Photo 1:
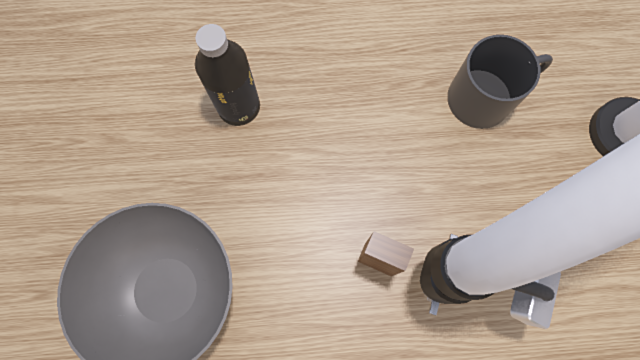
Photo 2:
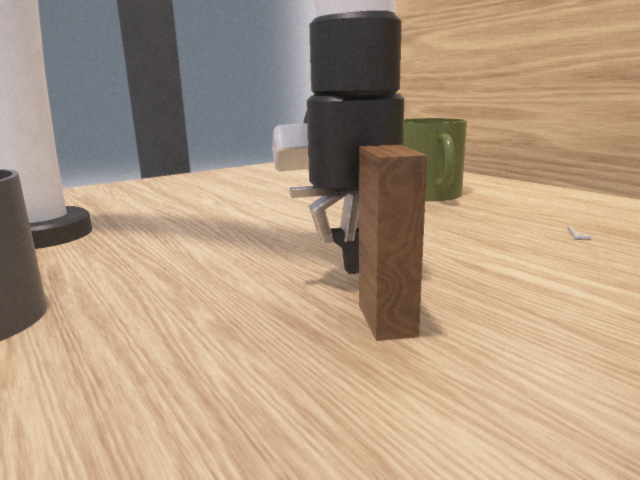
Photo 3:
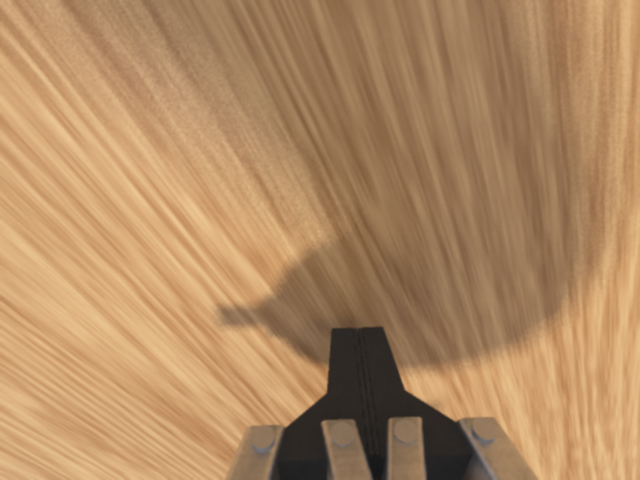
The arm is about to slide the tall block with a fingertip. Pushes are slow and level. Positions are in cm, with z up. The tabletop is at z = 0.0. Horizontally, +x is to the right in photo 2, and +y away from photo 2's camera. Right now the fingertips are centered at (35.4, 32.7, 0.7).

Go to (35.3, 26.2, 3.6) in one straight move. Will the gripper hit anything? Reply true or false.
true
